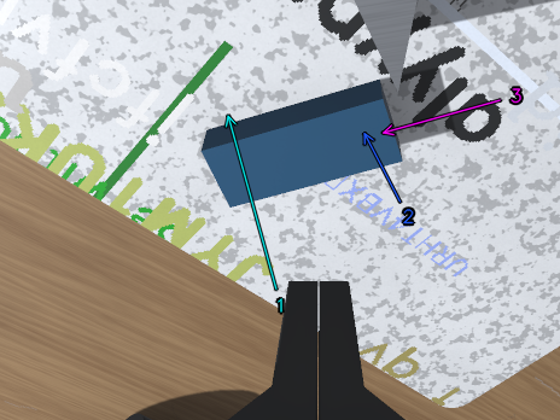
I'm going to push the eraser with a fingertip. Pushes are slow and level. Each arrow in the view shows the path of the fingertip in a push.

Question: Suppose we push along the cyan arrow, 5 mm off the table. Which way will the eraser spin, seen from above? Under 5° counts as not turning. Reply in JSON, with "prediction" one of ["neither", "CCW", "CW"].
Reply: {"prediction": "CW"}
